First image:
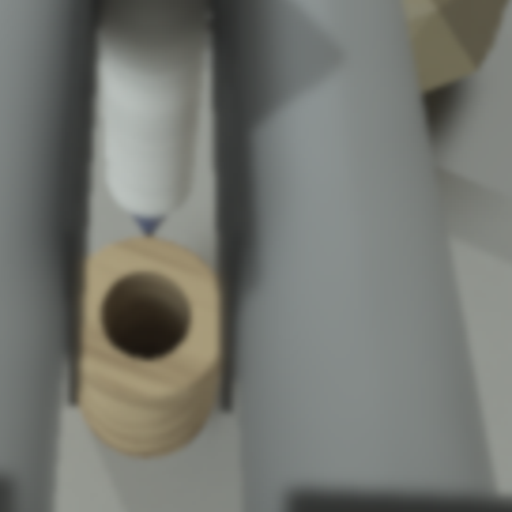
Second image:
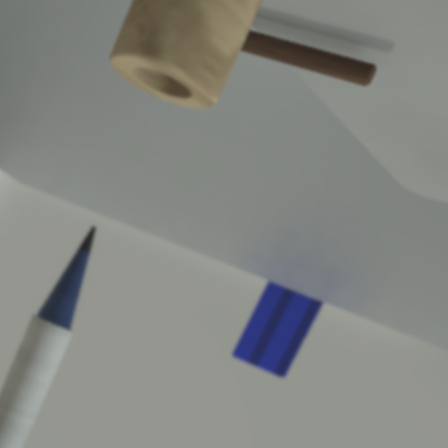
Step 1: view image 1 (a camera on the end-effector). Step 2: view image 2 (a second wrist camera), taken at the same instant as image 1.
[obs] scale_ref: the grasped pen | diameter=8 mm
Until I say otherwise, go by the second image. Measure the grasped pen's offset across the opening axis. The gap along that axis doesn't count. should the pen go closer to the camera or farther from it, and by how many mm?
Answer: closer to the camera, 2.2 mm
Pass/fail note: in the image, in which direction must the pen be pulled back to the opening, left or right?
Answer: Right
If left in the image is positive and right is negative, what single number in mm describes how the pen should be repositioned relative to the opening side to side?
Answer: -1.1 mm
